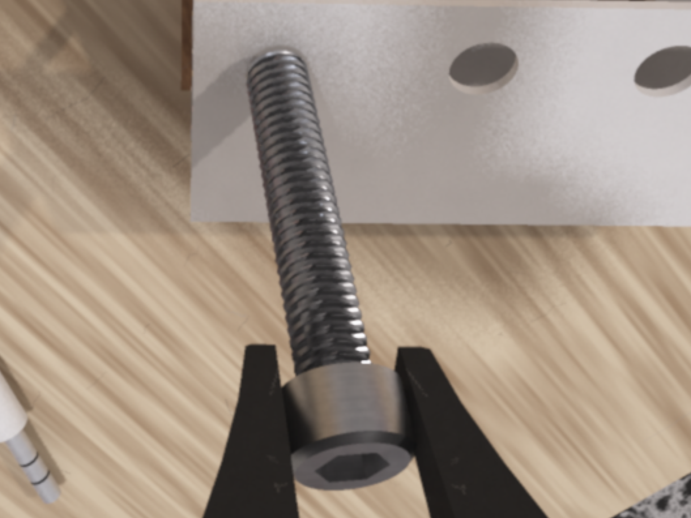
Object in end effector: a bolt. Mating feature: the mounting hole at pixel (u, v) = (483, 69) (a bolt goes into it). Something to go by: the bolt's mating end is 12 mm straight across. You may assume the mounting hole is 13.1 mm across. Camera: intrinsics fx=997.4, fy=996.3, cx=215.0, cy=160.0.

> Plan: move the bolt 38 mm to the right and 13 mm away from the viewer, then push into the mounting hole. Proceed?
No. Tilt the bolt's back end 4 degrees to the left and 6 degrees toward the viewer, pivoting on its tip. Then make that move, and slide it straight in.
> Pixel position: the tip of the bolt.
(275, 70)
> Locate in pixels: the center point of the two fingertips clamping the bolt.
(335, 358)
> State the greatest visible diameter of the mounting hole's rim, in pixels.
71
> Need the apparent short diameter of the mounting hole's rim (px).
50
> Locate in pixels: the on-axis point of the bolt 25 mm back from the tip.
(295, 174)
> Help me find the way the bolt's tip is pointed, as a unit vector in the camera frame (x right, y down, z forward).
[-0.10, -0.77, 0.63]
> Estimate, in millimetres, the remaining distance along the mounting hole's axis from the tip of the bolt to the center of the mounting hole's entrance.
3 mm
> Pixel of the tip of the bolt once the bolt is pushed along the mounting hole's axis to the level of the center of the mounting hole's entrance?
(275, 61)
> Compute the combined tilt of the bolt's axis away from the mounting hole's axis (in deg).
7
